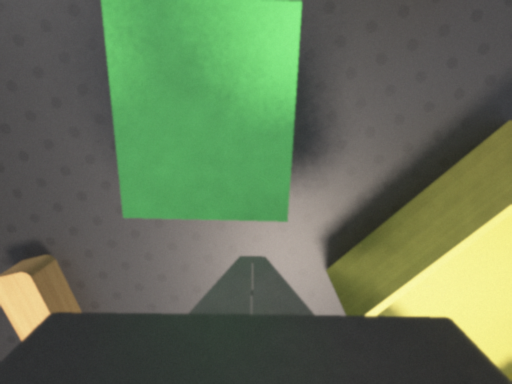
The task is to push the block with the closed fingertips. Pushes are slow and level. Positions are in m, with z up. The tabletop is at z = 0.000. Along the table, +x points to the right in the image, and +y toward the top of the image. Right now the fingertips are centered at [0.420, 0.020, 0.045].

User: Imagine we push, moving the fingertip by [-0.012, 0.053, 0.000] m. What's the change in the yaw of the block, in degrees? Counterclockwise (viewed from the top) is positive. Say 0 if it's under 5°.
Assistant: 0

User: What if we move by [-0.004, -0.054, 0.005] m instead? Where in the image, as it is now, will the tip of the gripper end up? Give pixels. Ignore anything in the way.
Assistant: [244, 358]

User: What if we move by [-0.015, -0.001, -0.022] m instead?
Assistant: [227, 247]

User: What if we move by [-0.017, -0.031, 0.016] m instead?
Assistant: [218, 339]
